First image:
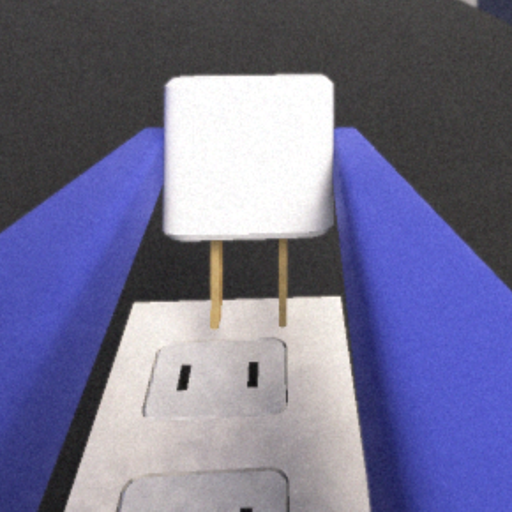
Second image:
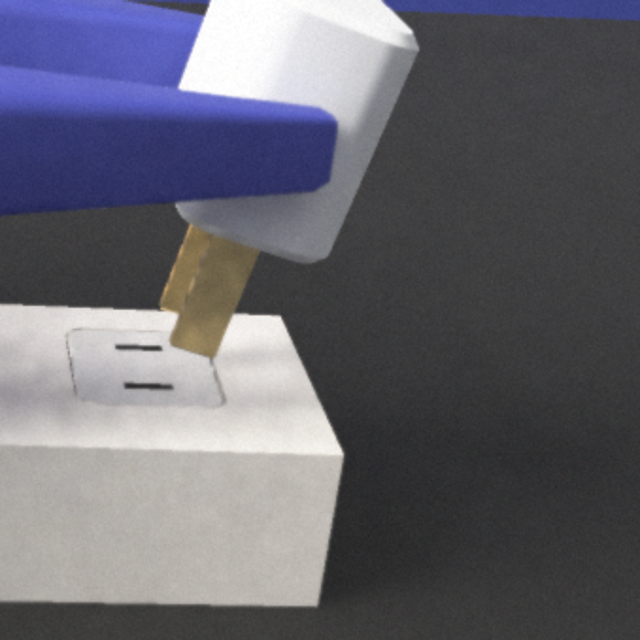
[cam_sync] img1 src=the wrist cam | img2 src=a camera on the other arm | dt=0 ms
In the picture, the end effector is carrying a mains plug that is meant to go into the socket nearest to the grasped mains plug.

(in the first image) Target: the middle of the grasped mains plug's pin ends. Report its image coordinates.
(249, 322)
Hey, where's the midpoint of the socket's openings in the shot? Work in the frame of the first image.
(218, 375)
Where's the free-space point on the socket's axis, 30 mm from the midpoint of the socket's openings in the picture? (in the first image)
(218, 226)
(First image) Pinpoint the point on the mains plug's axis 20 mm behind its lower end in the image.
(250, 215)
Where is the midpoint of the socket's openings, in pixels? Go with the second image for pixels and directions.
(143, 366)
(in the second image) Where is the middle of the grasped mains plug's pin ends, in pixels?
(185, 332)
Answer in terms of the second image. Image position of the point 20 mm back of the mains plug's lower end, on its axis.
(241, 193)
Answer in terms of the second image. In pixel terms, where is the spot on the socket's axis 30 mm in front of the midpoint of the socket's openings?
(164, 152)
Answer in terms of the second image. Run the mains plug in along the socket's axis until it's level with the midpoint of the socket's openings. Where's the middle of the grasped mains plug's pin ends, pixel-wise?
(179, 384)
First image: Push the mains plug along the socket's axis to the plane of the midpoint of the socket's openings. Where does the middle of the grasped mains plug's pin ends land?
(249, 358)
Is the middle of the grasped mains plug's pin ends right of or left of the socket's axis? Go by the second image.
right
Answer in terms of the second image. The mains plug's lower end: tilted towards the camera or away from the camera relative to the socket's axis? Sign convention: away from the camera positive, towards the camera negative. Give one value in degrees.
-3.2
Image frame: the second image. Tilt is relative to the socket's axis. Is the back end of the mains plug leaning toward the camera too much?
No
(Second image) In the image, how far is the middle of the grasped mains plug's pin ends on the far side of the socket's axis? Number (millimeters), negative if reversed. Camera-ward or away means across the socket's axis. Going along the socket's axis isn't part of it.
-5
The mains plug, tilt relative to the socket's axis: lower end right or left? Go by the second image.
left
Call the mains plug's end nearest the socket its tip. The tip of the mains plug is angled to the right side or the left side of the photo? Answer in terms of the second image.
It is angled to the left side.
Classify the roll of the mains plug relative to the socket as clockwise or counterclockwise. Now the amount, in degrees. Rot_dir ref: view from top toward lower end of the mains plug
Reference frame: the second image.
1.3° clockwise
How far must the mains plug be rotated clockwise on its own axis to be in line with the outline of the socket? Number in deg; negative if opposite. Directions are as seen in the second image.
-1.3
